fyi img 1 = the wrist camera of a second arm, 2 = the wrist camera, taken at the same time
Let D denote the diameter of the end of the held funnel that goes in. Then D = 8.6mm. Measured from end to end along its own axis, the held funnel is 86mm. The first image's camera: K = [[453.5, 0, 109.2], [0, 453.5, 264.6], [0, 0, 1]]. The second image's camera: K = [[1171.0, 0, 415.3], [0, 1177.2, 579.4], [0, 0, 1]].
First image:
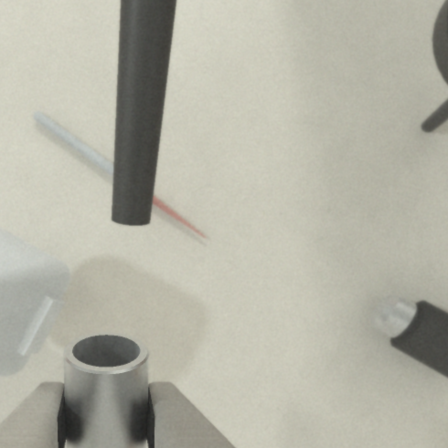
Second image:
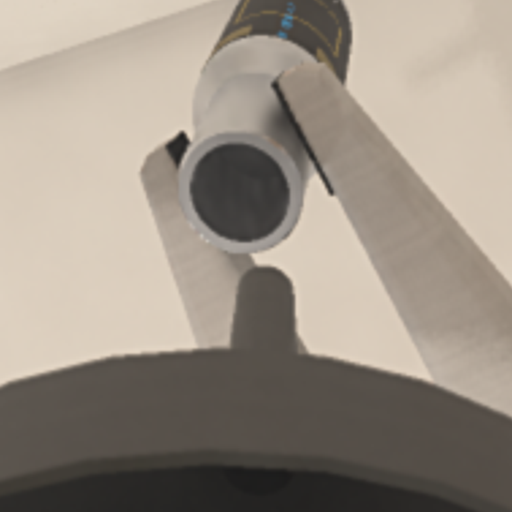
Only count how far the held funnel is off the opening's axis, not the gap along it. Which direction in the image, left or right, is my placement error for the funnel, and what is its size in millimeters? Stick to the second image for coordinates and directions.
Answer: Right, 6.5 mm
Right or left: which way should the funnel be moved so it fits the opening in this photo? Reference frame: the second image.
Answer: left
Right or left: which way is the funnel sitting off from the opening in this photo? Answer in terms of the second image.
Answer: right
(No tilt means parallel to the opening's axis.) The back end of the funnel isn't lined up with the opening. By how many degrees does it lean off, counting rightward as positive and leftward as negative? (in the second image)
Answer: +4.6°
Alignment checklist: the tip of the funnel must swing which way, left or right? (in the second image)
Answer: right
